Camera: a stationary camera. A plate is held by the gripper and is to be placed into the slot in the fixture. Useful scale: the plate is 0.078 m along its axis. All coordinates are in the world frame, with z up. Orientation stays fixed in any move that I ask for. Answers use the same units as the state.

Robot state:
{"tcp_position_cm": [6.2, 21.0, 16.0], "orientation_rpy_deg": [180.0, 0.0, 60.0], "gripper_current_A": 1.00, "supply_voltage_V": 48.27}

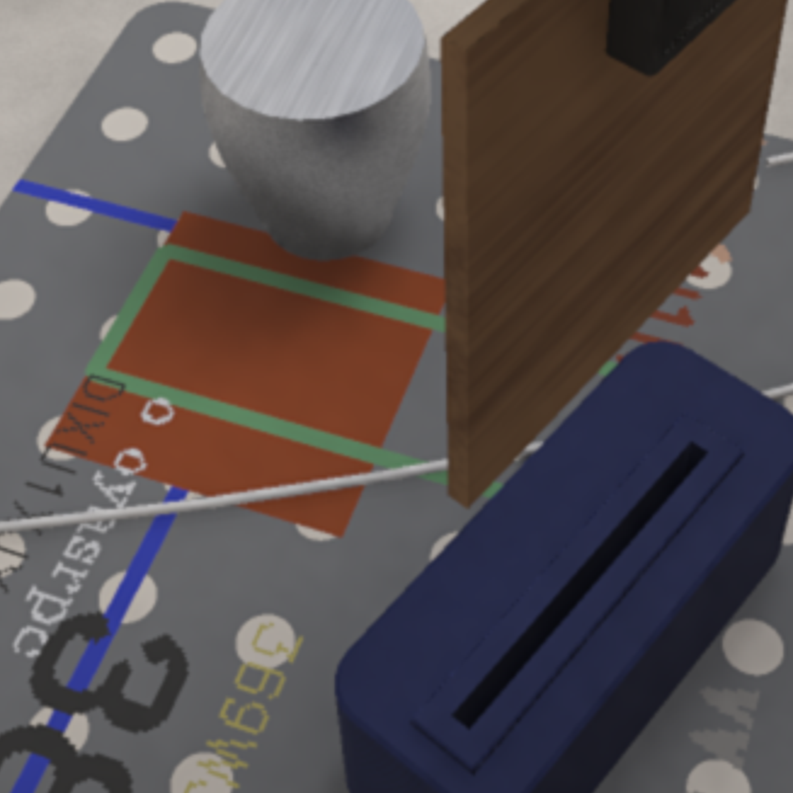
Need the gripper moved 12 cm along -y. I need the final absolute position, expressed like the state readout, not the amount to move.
[6.2, 9.0, 16.0]
